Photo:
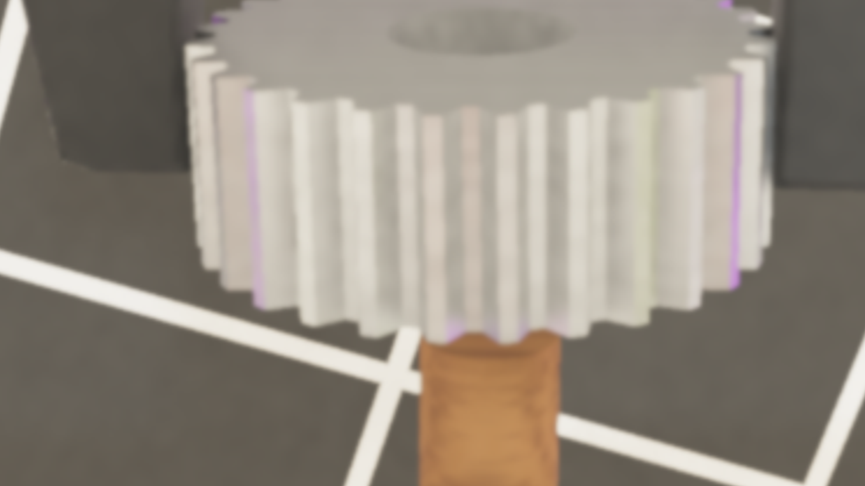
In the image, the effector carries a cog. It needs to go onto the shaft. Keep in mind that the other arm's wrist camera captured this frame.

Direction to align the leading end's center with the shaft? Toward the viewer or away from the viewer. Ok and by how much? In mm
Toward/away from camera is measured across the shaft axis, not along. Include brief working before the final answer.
Leading end at (483,226), shaft at (489,330)
Gap along the axis ≈ 7.4 mm
Pushed straight on, it lands at (482,369)
Its miss has a component of 39.5 px toward the viewer
Scale that way ≈ 8.25 px/mm
Offset = 39.5 / 8.25 = 4.8 mm
=> away, 4.8 mm
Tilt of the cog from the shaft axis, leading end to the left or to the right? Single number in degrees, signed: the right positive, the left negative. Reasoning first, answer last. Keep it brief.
Leading end at (483,226)
10 mm back along its center line: (481,23)
If it were straight, that would be at (485,23)
The difference has a component of 4.4 px to the left
At about 21.63 px/mm, that's 4.4 / 21.63 = 0.2 mm
Its rear end leans asin(0.2 / 10) = 1° that way, so its leading end points to the right
=> 1
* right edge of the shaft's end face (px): (560,330)
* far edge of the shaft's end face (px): (489,302)
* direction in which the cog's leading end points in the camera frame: [0.01, 0.96, 0.28]
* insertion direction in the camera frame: [-0.01, 0.96, 0.27]
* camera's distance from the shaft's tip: 9.5 cm
